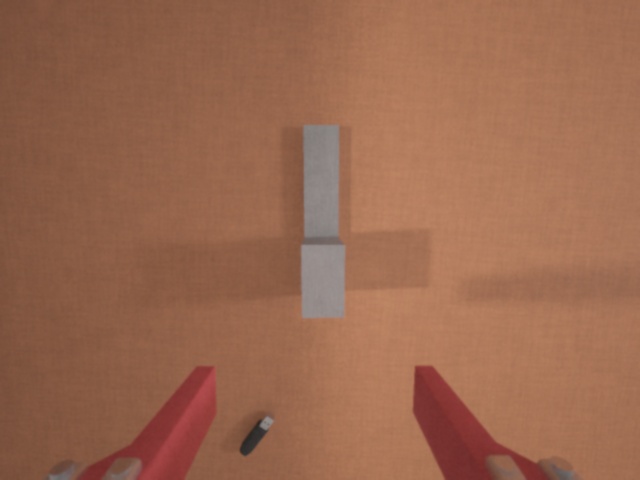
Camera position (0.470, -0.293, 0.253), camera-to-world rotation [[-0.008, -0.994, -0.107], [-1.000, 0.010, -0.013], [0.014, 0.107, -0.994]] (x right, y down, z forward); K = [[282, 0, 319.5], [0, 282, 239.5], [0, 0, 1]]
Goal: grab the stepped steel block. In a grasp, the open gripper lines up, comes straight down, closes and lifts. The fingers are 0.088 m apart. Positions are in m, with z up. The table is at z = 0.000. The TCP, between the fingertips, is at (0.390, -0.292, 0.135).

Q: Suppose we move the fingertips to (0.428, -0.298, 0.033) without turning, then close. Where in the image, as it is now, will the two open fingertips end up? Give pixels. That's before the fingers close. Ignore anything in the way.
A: (266, 262) and (377, 262)

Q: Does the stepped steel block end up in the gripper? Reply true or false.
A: true

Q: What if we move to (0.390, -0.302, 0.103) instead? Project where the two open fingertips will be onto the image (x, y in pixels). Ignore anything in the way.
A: (254, 352) and (410, 352)

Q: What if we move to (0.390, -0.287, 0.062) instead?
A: (245, 323) and (370, 323)
